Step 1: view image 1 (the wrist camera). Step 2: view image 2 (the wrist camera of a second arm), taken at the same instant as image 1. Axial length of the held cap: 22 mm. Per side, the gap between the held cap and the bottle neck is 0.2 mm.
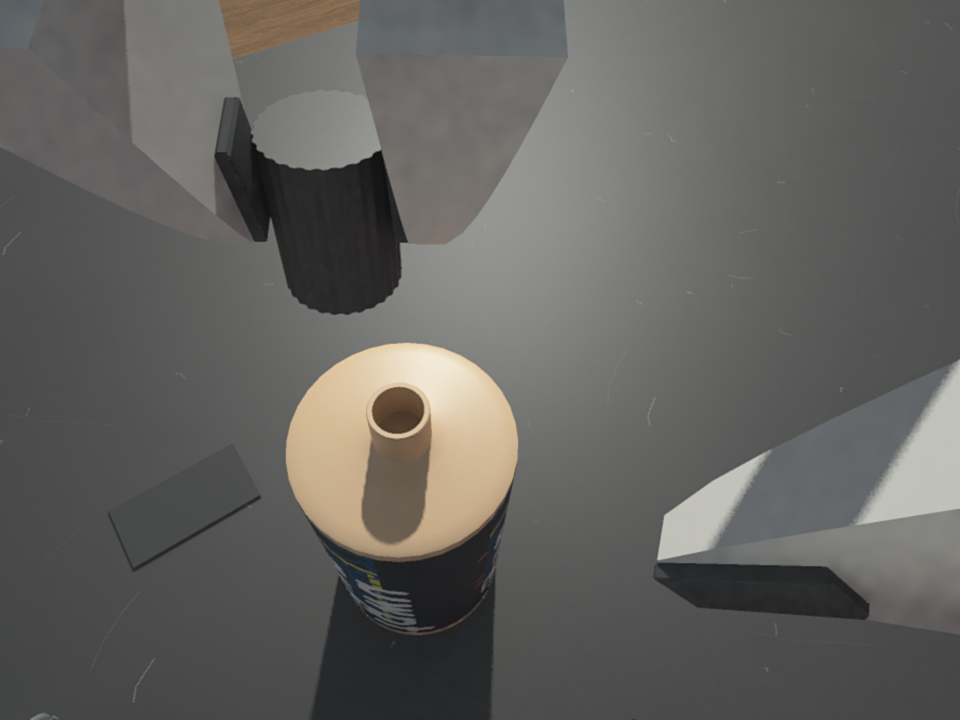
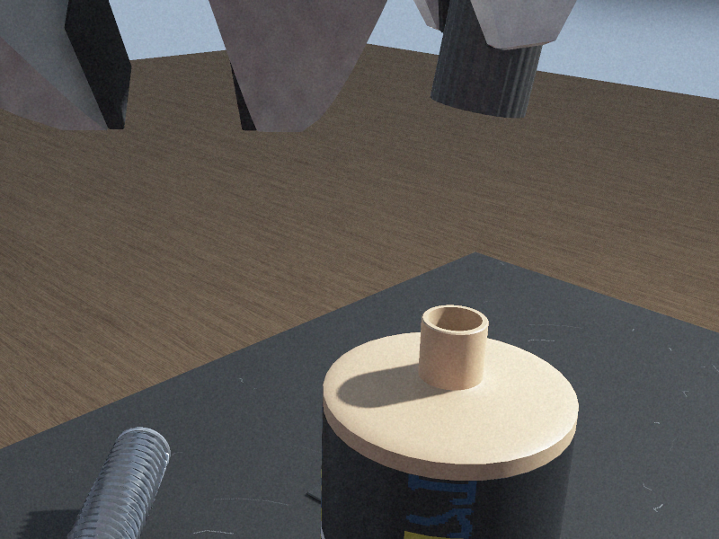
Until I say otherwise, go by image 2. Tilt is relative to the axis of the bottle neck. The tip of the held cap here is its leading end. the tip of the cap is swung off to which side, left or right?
left
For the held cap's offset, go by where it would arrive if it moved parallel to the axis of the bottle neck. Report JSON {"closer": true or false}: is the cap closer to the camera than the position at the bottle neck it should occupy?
{"closer": false}
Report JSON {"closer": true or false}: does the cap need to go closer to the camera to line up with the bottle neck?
{"closer": true}
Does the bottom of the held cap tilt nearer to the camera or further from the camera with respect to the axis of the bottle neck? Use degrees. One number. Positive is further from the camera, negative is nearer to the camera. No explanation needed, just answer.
-4
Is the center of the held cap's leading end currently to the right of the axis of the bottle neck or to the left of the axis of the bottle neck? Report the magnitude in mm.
1 mm right
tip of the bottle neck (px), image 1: x=398, y=409
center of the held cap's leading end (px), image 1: x=344, y=273
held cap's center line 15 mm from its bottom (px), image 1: x=330, y=181
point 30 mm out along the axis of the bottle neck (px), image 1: x=383, y=313
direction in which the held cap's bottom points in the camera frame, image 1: [-0.04, 0.63, 0.78]
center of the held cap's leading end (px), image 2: x=477, y=106
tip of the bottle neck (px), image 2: x=455, y=318
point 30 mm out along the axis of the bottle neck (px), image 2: x=469, y=143
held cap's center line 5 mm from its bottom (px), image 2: x=484, y=74
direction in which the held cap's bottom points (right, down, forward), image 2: [-0.18, 0.92, 0.34]
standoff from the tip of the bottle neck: 35 mm
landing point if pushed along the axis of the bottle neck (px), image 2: x=461, y=304
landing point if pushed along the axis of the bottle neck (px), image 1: x=370, y=392
